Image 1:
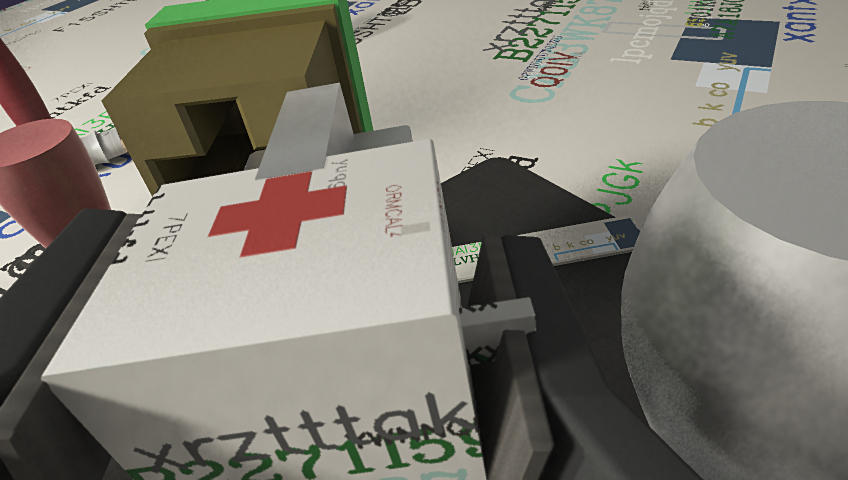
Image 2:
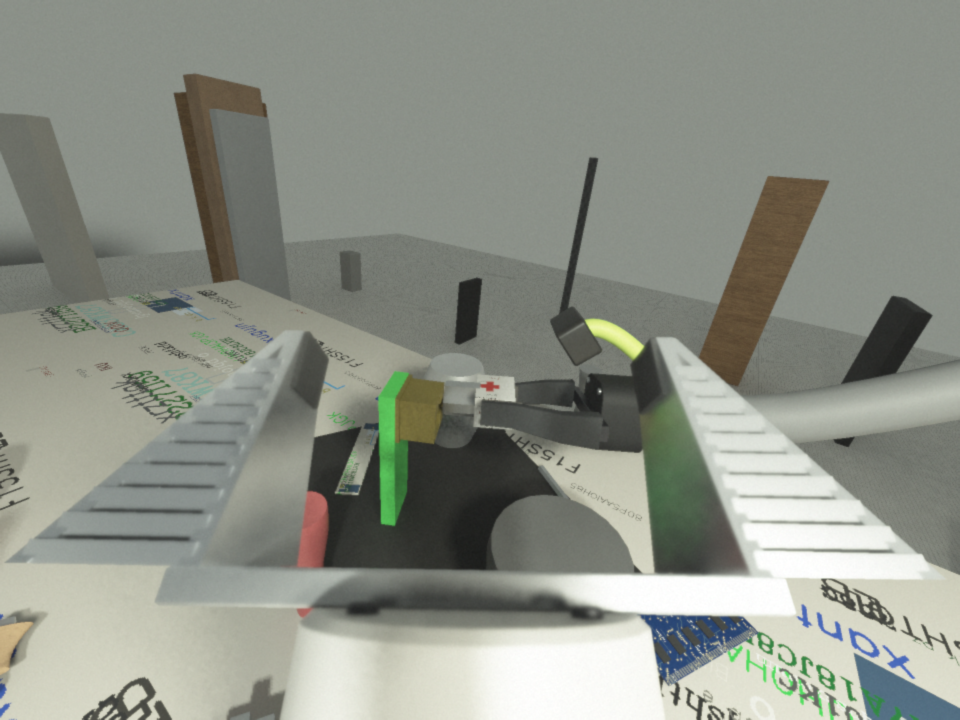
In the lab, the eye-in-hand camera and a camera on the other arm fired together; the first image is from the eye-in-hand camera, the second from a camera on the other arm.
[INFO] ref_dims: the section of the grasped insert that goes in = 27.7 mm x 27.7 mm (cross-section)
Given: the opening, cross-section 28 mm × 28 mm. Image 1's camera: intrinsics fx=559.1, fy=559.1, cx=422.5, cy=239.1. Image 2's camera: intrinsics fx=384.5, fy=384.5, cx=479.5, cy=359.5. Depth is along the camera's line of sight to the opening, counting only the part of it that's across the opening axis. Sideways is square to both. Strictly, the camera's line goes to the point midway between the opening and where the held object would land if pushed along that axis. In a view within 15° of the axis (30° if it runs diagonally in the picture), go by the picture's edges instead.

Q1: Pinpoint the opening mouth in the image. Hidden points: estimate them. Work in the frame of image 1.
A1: (236, 176)
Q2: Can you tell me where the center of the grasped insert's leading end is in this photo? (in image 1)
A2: (336, 158)
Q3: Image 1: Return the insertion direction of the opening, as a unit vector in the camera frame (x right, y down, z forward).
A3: [-0.01, -0.64, 0.77]
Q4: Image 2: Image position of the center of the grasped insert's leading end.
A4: (444, 397)
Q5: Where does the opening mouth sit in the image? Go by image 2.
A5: (439, 412)
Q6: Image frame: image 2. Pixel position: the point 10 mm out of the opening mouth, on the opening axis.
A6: (452, 413)
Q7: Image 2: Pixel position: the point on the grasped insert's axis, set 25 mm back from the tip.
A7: (475, 399)
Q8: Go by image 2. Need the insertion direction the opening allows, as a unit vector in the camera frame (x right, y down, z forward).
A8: [-0.99, -0.13, 0.04]
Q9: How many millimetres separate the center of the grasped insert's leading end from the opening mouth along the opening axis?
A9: 1 mm
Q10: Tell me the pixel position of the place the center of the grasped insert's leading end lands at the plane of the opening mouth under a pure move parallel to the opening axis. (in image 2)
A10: (443, 397)
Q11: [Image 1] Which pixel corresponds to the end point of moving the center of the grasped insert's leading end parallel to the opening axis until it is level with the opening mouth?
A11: (337, 156)
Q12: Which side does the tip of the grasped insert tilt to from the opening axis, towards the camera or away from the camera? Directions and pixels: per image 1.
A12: away
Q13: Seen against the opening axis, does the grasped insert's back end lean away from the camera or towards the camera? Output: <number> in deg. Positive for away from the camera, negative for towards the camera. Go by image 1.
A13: -3
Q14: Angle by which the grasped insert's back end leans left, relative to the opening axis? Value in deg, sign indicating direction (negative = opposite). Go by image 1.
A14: -1
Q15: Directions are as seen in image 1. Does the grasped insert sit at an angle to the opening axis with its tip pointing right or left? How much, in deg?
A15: left, 1°
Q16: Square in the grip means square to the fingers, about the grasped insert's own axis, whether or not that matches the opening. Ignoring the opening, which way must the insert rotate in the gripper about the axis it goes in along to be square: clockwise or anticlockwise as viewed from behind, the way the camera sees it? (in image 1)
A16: clockwise
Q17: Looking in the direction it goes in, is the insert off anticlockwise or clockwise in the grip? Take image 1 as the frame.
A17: anticlockwise
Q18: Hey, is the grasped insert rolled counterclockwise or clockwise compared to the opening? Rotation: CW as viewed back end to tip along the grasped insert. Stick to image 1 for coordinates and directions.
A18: counterclockwise
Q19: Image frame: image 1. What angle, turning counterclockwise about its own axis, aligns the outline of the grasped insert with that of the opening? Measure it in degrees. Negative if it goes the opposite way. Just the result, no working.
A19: -2
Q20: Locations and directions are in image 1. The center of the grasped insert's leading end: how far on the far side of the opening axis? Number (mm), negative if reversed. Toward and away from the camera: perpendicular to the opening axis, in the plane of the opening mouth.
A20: -11
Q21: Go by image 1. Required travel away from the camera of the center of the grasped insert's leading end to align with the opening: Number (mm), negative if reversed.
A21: 11
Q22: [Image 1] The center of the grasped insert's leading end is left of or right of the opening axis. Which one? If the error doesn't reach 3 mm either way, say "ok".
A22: right
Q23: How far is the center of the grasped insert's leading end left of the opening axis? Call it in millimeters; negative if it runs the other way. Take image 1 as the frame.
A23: -15
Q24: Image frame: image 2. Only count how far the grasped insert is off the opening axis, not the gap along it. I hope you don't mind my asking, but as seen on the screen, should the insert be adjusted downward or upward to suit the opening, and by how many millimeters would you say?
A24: Downward, 12 mm
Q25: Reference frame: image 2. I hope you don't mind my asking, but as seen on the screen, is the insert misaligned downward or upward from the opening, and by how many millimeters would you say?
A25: Upward, 12 mm
